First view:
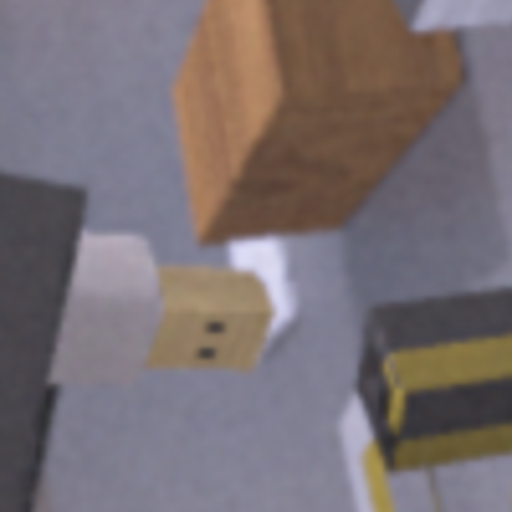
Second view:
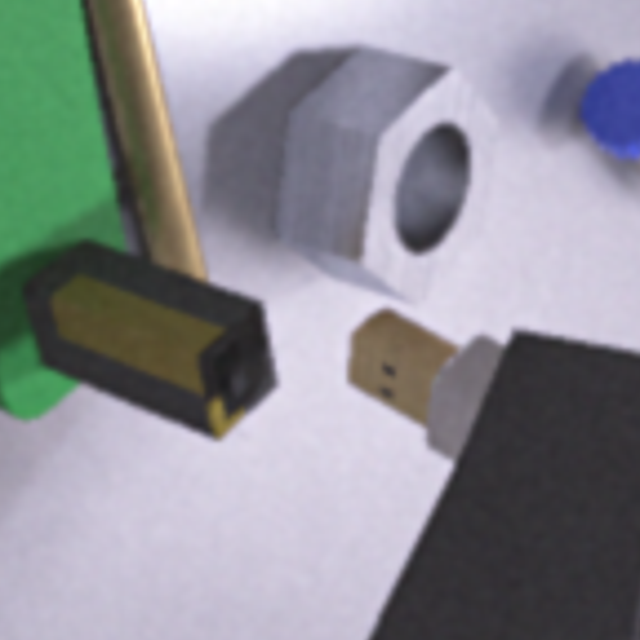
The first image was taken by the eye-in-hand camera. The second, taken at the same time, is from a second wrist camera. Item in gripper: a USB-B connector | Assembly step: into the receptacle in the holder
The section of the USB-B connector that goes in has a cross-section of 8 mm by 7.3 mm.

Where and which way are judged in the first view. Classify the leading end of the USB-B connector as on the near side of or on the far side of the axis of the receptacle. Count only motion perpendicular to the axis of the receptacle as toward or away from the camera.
far side
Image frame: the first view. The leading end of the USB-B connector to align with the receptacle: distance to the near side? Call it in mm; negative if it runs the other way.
7
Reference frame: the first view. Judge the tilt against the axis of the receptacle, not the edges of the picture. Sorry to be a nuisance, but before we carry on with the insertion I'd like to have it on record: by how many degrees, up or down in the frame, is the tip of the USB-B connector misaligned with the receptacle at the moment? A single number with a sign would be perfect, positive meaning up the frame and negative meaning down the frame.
-9°
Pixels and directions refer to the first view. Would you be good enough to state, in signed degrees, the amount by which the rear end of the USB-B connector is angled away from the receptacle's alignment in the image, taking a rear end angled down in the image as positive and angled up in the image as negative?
-9°
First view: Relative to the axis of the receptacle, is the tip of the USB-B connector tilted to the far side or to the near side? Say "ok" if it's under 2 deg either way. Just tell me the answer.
far side
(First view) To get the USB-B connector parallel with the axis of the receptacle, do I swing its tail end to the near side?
no
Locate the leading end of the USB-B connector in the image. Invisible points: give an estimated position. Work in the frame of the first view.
(257, 315)
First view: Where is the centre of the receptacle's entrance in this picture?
(376, 391)
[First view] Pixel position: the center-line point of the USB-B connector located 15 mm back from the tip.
(111, 310)
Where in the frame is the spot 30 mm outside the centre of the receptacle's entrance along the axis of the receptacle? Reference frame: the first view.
(66, 435)
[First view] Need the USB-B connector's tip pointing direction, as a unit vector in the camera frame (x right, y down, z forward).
[0.90, 0.05, 0.43]
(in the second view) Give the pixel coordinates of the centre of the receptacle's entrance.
(241, 372)
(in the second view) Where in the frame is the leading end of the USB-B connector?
(365, 340)
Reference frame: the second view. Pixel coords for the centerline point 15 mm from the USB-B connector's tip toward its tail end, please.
(474, 401)
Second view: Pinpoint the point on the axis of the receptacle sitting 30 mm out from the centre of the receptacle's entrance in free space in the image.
(463, 455)
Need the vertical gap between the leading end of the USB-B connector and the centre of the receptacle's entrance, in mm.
9 mm
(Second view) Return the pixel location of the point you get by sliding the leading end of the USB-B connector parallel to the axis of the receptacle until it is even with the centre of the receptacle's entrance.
(304, 318)
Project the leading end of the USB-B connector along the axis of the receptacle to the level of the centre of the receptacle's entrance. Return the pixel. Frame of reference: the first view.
(345, 303)
